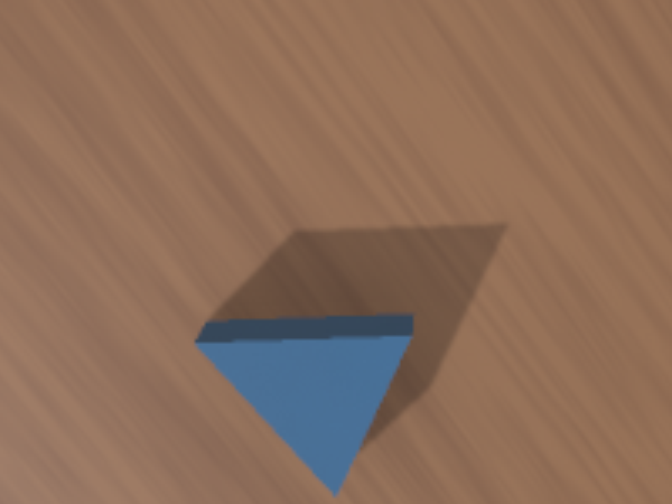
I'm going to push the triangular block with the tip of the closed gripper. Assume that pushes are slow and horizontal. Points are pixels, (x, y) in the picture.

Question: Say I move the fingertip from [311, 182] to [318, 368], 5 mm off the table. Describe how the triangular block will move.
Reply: It slides along with almost no turn.
